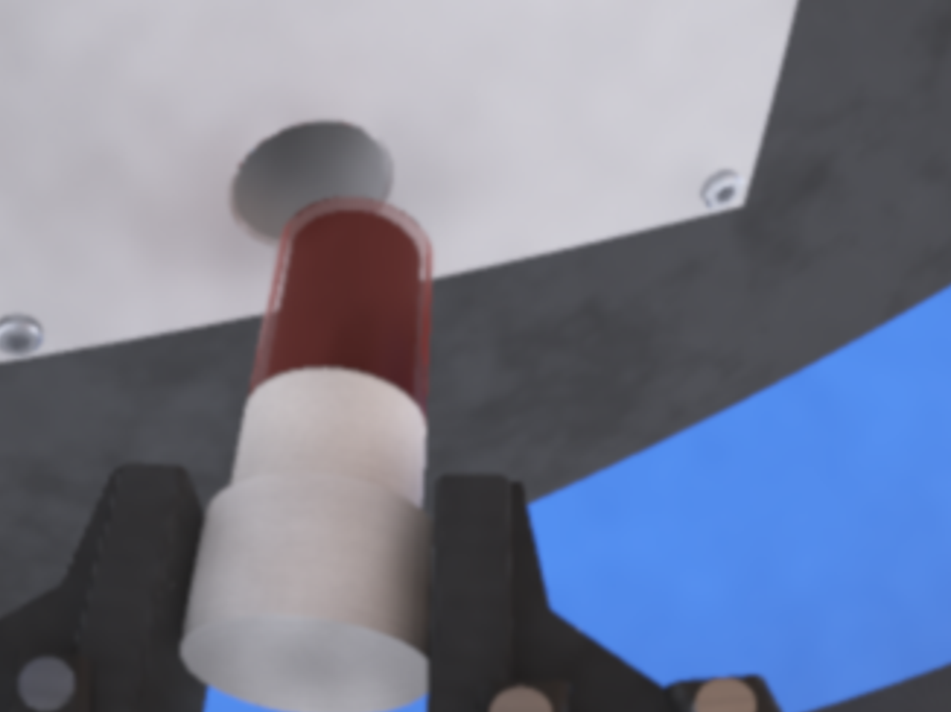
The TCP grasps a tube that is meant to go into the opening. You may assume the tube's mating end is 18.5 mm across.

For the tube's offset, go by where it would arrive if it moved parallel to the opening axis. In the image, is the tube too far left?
No

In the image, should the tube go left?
Yes

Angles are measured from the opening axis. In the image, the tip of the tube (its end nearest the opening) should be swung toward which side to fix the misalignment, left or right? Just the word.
left

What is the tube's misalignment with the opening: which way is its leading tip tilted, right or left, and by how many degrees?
Right, 19 degrees

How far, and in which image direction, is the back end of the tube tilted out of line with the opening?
19° to the left

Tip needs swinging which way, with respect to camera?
Toward the camera.

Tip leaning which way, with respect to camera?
Away from the camera.

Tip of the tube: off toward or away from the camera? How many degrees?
Away, 7°

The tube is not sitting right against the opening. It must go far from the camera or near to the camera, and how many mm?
Near to the camera, by 6.1 mm.
